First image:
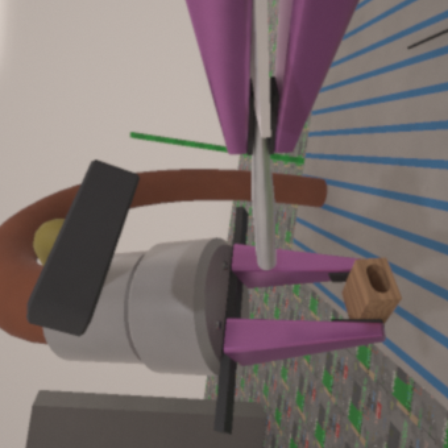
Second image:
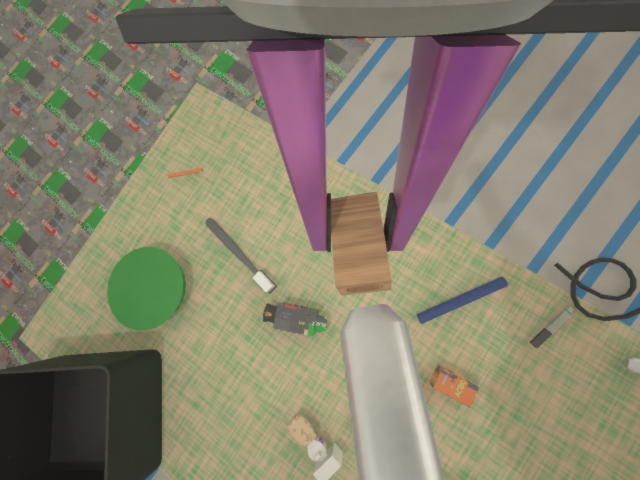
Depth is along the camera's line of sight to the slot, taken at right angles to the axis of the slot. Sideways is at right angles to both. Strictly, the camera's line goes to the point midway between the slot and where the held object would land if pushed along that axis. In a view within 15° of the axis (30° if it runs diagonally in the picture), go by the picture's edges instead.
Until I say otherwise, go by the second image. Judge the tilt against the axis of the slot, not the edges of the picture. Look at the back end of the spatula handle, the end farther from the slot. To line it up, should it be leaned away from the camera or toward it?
Away
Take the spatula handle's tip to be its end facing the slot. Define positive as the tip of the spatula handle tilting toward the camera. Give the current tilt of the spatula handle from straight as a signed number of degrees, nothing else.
-4
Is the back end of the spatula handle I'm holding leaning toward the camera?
Yes.
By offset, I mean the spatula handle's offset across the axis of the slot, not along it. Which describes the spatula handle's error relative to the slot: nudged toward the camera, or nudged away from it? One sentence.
It's nudged toward the camera.
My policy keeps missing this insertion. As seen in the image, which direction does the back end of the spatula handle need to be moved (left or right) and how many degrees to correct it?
Left, 3 degrees
